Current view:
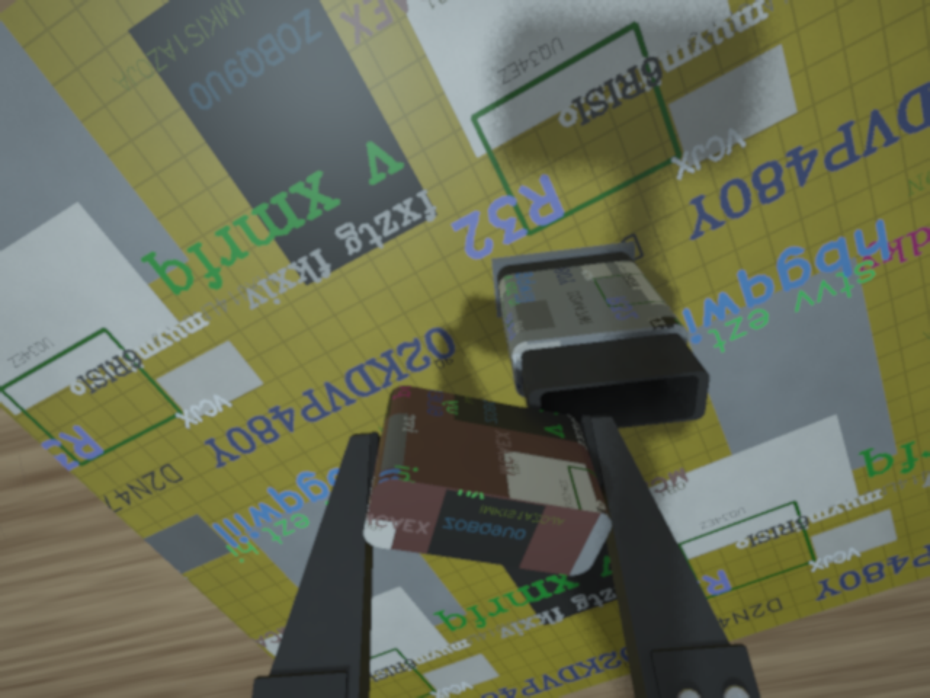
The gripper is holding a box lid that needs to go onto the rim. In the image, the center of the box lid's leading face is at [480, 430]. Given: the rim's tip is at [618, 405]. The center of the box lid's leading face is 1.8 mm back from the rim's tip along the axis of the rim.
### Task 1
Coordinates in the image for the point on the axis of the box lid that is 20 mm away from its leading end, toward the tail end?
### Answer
[484, 490]
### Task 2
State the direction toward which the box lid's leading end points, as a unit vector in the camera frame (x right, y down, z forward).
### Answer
[-0.02, -0.50, 0.87]
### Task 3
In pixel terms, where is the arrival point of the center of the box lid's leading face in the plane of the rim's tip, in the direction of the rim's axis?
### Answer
[480, 425]
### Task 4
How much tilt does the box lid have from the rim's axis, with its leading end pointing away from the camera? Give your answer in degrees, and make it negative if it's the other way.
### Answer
+1
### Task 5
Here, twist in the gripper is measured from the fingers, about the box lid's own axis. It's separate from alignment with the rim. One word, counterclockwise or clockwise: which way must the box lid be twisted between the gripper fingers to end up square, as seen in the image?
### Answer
counterclockwise
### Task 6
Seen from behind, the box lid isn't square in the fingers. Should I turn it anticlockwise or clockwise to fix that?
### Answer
anticlockwise
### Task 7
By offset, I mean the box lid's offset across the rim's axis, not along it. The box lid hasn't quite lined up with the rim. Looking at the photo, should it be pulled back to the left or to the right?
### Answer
It should be pulled back to the right.
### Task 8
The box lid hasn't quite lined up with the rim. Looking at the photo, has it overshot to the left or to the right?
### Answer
It has overshot to the left.
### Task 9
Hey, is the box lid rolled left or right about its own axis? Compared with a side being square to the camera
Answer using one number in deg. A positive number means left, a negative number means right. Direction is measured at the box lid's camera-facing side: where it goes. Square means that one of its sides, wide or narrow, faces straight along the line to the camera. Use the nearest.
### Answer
-18
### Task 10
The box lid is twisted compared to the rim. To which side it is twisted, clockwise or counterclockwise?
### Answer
Clockwise
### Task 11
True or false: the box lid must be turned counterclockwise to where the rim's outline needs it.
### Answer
True
